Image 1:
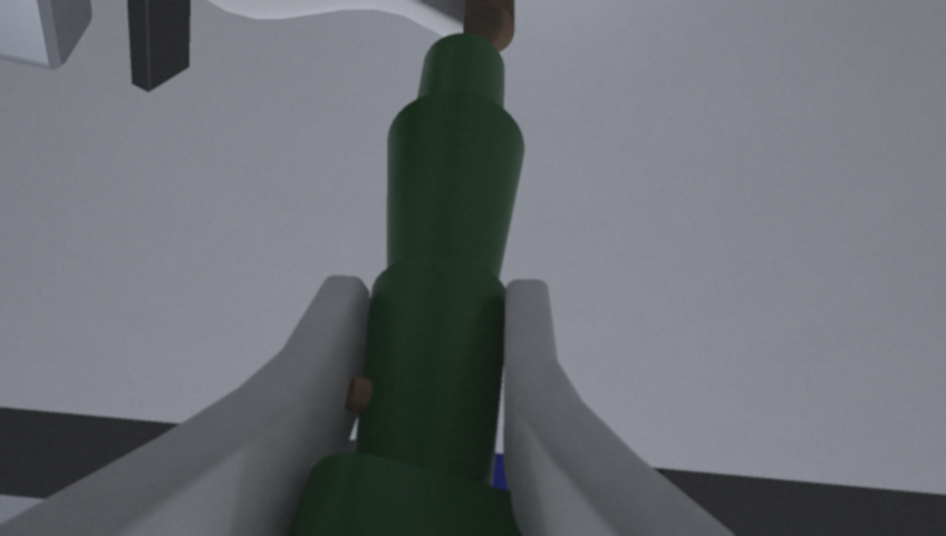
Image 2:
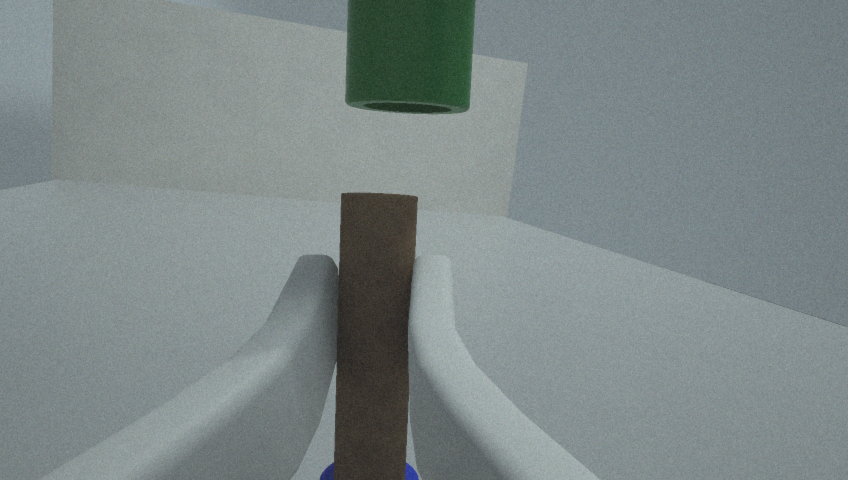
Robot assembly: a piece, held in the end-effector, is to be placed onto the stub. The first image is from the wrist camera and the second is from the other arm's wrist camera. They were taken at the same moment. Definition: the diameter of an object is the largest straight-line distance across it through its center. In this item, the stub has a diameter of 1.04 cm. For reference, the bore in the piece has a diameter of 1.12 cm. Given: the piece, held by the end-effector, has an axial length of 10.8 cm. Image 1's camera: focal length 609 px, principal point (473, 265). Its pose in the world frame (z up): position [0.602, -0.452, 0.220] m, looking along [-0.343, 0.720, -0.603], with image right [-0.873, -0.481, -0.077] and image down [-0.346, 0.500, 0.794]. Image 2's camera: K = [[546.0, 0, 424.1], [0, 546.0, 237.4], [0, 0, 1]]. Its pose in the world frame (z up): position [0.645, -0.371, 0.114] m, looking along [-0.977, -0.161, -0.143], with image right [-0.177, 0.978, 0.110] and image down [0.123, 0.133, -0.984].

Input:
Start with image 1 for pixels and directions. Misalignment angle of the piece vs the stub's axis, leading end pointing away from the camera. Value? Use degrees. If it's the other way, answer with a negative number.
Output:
0
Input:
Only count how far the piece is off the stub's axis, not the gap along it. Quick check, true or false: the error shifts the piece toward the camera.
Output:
False
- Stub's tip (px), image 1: (488, 30)
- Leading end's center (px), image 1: (463, 70)
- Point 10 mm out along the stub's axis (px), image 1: (487, 57)
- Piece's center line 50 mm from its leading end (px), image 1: (443, 270)
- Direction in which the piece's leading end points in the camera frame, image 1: [0.05, -0.76, 0.65]
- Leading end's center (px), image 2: (407, 108)
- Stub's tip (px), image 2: (379, 195)
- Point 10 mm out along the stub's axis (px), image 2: (382, 120)
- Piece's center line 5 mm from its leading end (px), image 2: (409, 67)
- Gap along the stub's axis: 11.4 mm
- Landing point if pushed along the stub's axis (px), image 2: (403, 197)
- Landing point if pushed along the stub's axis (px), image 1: (467, 39)
